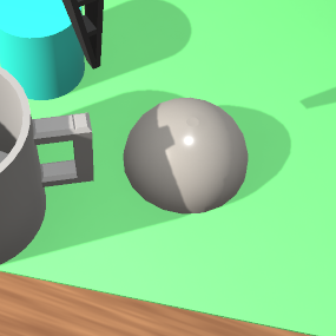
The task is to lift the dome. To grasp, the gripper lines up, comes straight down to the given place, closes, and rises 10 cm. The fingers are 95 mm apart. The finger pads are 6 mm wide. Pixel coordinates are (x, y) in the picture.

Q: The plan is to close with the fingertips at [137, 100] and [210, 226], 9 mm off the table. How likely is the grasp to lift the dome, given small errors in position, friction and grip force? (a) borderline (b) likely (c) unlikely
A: a
